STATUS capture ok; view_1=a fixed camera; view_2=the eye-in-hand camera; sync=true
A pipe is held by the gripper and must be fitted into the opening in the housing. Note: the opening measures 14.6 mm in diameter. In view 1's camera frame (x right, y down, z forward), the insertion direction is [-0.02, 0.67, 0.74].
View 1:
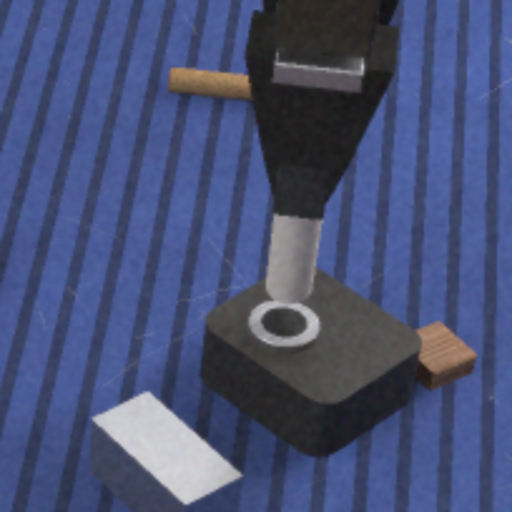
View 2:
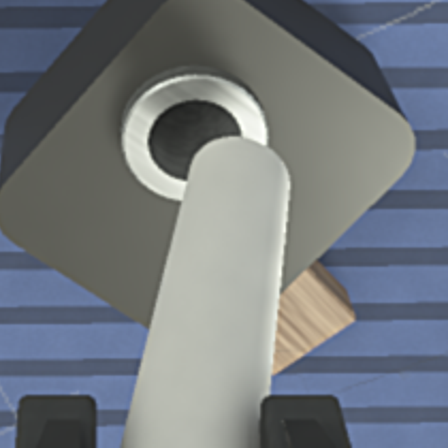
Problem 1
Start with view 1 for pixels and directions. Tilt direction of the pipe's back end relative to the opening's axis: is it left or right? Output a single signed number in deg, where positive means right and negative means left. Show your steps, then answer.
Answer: Tip at [289, 285]
20 mm back along its center line: [294, 243]
If it were straight, that would be at [296, 233]
The difference has a component of 0.6 px left
At about 3.34 px/mm, that's 0.6 / 3.34 = 0.2 mm
Its back end leans asin(0.2 / 20) = 1° that way, so its tip points right
Answer: -1
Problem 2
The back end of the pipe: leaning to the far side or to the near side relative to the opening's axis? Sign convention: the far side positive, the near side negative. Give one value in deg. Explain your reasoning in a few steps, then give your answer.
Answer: If it were straight, the pipe would be seen about 52° from end-on
It's seen about 38° from end-on
Its back end leans 52 - 38 = 14° to the near side, so its tip points to the far side
Answer: -14
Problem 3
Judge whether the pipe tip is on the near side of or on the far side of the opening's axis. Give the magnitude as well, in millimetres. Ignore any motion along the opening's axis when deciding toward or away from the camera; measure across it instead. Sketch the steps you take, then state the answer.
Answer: View 1: tip at [289, 285], opening at [284, 322]
View 2: tip at [239, 180], opening at [195, 141]
Let g be the gap along the axis, d the offset away from view 1's camera, and s the offset to the right in view 1
s ≈ -0.2 mm
In view 1 it looks 11.3 mm out along the axis: 0.77 g + 0.63 d = 11.3
In view 2 it looks 5.3 mm across the axis (right is positive): 0.98 d - 0.18 s = 5.3
Solving: g = 10.3 mm, d = 5.4 mm
Answer: Far side, 5.4 mm
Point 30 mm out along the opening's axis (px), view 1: [295, 244]
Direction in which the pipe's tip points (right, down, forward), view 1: [0.03, 0.48, 0.88]
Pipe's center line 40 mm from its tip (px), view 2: [202, 389]
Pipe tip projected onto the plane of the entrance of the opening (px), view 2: [230, 140]
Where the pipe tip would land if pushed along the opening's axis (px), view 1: [285, 311]
